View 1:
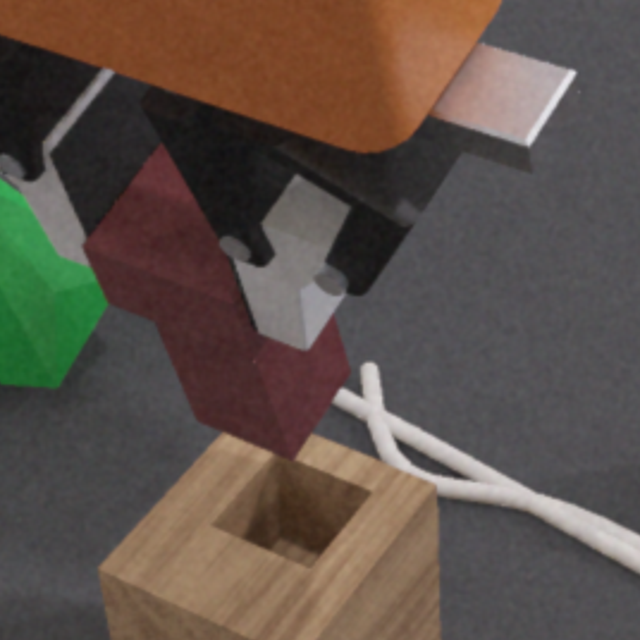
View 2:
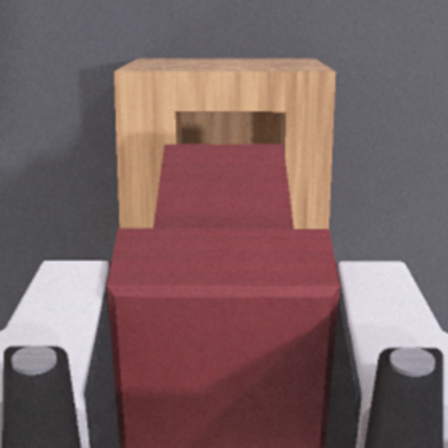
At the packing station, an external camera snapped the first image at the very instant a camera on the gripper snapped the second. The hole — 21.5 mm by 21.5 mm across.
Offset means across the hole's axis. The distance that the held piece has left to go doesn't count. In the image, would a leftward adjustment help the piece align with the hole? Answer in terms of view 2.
No
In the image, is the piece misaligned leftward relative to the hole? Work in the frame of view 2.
Yes
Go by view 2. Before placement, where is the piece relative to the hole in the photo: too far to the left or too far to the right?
It's too far to the left.
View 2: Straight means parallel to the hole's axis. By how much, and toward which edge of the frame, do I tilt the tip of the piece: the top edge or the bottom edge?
15° toward the bottom edge
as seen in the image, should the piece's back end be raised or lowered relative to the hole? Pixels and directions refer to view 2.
it should be raised.
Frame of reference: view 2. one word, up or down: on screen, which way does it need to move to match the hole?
up
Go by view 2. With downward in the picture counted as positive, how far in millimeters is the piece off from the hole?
+1 mm
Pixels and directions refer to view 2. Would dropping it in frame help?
No
